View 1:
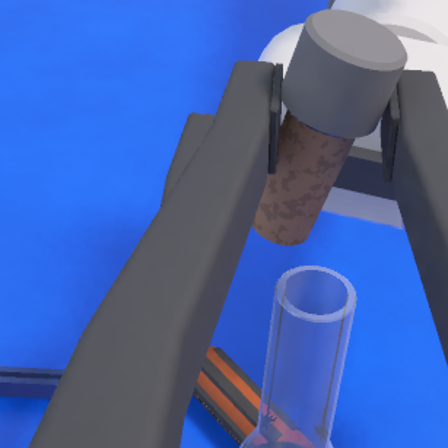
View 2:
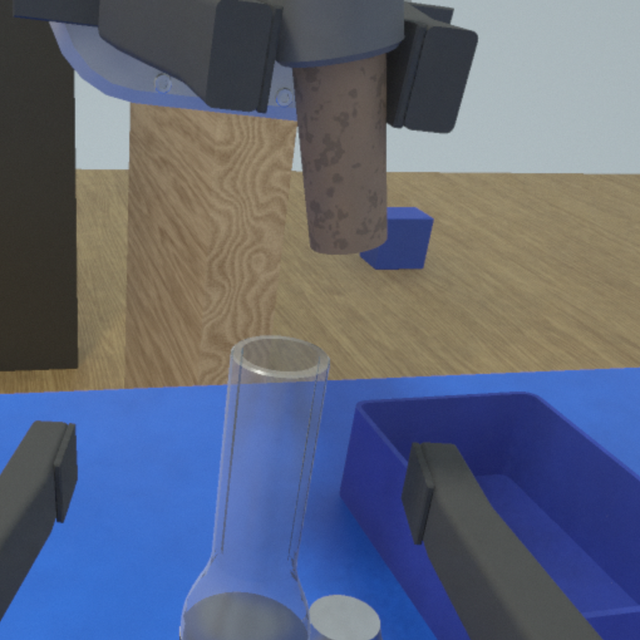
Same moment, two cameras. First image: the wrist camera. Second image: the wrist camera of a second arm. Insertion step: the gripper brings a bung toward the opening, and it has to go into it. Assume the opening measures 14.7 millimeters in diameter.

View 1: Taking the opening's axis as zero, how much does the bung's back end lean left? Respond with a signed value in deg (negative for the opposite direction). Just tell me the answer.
-12

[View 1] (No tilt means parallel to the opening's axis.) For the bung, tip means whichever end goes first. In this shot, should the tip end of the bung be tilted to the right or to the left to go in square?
It should be tilted to the right.

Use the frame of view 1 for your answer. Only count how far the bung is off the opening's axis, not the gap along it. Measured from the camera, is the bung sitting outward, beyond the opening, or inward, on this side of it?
Inward

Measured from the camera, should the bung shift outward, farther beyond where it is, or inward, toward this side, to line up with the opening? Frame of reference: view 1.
Outward

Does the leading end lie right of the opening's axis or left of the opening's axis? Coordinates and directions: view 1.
left

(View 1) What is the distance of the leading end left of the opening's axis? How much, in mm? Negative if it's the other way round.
10

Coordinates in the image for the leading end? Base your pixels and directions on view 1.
(279, 223)

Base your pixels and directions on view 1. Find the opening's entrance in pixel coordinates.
(316, 291)

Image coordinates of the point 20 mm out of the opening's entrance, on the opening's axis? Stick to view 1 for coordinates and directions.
(327, 222)

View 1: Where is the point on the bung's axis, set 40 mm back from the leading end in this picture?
(345, 66)

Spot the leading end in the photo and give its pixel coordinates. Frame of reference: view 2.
(348, 241)

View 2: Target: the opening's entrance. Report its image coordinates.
(280, 354)

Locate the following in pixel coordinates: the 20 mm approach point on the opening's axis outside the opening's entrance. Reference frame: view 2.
(294, 247)

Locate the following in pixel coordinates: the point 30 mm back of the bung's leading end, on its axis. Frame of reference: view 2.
(338, 53)

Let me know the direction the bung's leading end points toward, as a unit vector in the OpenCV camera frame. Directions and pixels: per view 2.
[0.16, 0.82, 0.55]

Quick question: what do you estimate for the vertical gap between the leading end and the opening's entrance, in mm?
20 mm

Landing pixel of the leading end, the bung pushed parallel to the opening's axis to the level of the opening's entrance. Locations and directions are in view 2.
(330, 348)

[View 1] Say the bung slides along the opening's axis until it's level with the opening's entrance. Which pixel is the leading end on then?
(270, 295)
